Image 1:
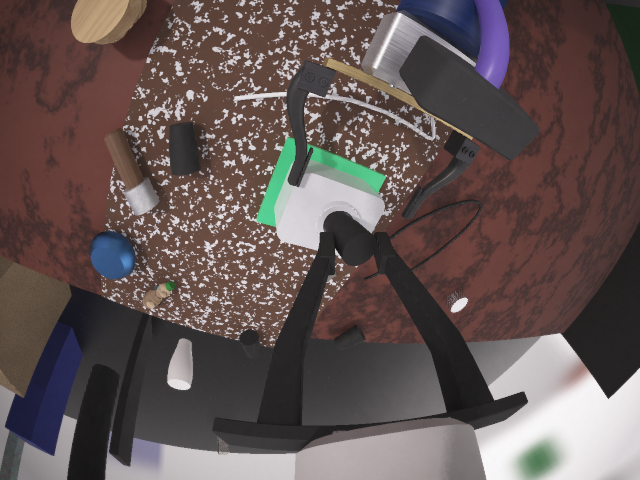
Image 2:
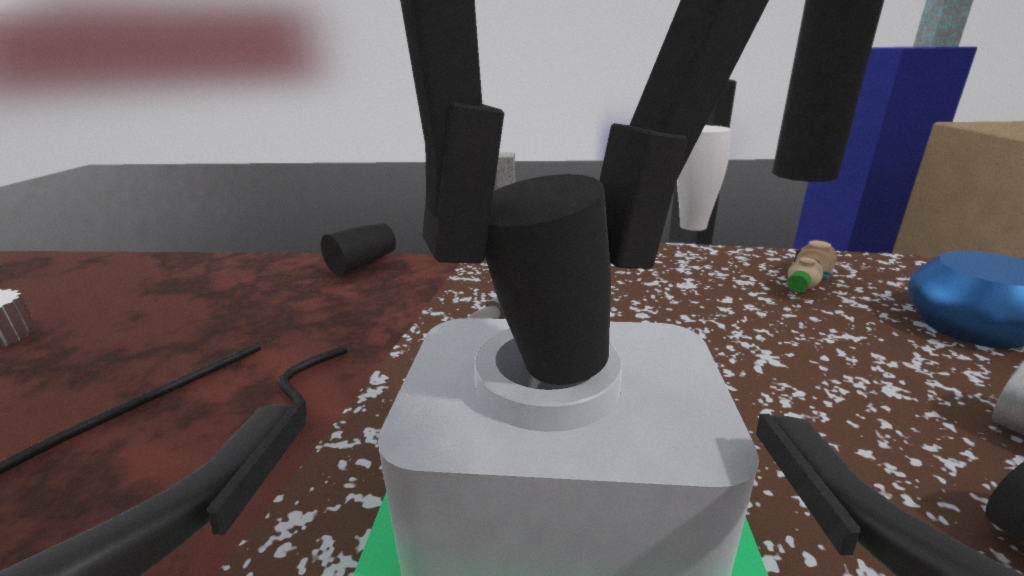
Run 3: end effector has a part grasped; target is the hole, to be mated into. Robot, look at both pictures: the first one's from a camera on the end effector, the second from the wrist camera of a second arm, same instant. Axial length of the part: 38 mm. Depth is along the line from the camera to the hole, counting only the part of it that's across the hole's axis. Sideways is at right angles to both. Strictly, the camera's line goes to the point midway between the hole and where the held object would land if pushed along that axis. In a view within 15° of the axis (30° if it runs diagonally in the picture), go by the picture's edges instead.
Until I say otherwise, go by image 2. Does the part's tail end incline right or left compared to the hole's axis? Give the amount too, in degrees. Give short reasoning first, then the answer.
Leading end at [566, 356]
30 mm back along its center line: [544, 236]
If it were straight, that would be at [570, 229]
The difference has a component of 26.0 px left
At about 5.07 px/mm, that's 26.0 / 5.07 = 5.1 mm
Its tail end leans asin(5.1 / 30) = 10° that way, so its leading end points right
=> Left, 10 deg
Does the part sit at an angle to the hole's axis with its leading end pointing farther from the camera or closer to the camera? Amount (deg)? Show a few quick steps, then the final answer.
If it were straight, the part would be seen about 57° from end-on
It's seen about 52° from end-on
Its tail end leans 57 - 52 = 5° closer to the camera, so its leading end points farther from the camera
=> Farther, 5 deg
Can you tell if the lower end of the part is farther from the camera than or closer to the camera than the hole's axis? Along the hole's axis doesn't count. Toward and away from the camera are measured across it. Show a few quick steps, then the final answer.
Image 2: leading end at [566, 356], hole at [547, 358]
Image 1: leading end at [335, 222], hole at [338, 225]
Let g be the gap along the axis, d the offset away from image 2's camera, and s the offset to the right in image 2
s ≈ 4.4 mm
In image 2 it looks 0.4 mm out along the axis: 0.84 g + 0.55 d - 0.01 s = 0.4
In image 1 it looks -1.3 mm across the axis (right is positive): -0.74 d - 0.67 s = -1.3
Solving: g = 2.0 mm, d = -2.2 mm
=> Closer
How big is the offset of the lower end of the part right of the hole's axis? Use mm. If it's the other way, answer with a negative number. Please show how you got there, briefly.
Leading end at [566, 356], hole at [547, 358]
Gap along the axis ≈ 1.9 mm
Pushed straight in, it lands at [566, 363]
Its miss has a component of 19.3 px right
Scale that way ≈ 4.38 px/mm
Offset = 19.3 / 4.38 = 4.4 mm
=> 4.4
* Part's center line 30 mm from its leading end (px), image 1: [354, 243]
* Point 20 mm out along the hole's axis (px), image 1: [345, 239]
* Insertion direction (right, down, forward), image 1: [-0.18, -0.53, 0.83]
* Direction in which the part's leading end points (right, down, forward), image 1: [-0.37, -0.49, 0.79]
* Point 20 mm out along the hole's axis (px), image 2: [547, 279]
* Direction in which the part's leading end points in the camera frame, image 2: [0.20, 0.85, 0.48]
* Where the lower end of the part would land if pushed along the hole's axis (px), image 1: [334, 221]
